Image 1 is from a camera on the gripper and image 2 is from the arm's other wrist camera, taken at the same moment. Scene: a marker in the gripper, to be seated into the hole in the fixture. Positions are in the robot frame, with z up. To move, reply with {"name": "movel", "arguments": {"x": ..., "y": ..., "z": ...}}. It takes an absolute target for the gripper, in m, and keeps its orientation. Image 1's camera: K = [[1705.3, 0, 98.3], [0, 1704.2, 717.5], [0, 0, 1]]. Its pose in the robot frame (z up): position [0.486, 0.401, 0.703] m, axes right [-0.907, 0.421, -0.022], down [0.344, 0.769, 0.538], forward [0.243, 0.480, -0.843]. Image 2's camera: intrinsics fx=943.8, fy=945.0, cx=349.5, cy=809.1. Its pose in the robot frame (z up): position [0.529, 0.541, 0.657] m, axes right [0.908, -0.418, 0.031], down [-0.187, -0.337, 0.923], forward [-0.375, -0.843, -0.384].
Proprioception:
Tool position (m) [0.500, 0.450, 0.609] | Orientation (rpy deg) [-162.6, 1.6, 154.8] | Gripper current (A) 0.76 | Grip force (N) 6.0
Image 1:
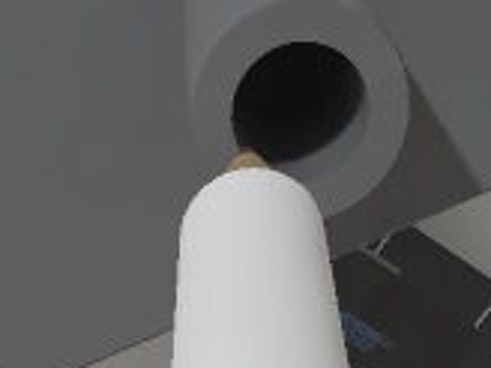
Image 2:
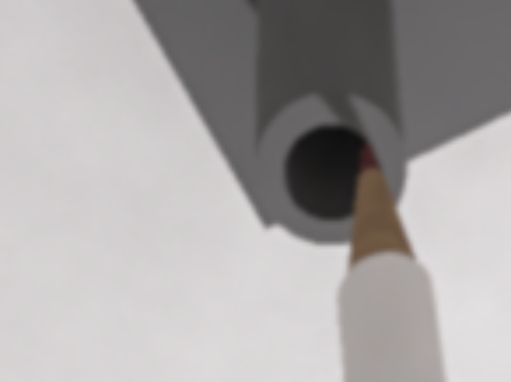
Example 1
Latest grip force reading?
6.0 N
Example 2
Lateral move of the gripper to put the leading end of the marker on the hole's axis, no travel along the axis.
{"name": "movel", "arguments": {"x": 0.493, "y": 0.449, "z": 0.609}}
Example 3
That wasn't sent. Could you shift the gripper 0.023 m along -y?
{"name": "movel", "arguments": {"x": 0.500, "y": 0.427, "z": 0.609}}
